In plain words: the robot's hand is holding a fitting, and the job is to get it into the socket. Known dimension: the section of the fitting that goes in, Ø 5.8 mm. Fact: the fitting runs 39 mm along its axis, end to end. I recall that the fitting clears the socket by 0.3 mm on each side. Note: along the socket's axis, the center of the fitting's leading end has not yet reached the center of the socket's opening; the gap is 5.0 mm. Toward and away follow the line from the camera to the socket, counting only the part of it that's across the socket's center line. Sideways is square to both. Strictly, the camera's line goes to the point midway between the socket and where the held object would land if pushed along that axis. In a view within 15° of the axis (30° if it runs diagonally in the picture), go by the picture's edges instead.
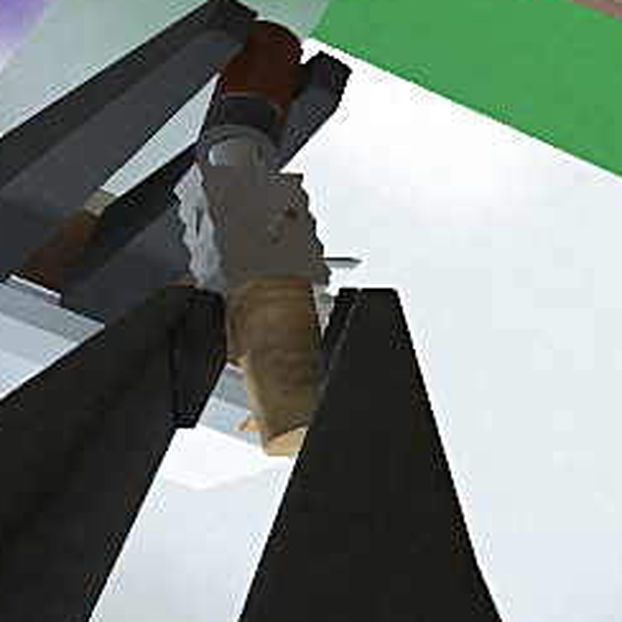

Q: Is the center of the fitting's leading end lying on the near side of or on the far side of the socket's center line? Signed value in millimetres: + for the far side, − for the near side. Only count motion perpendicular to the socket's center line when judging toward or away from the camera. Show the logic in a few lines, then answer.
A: Leading end at [232, 150], socket at [236, 154]
Gap along the axis ≈ 5.0 mm
Pushed straight in, it lands at [240, 124]
Its miss has a component of 30.0 px to the near side
Scale that way ≈ 5.58 px/mm
Offset = 30.0 / 5.58 = 5.4 mm
=> -5.4

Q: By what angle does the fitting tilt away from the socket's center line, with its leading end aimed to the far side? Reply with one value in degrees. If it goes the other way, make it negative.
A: -9

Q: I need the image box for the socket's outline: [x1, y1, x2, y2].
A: [212, 136, 261, 171]

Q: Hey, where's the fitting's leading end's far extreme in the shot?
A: [227, 163]

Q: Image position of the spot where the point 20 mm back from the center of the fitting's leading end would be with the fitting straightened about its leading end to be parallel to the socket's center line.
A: [198, 269]

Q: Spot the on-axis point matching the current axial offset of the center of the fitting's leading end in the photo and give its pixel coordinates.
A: [229, 180]
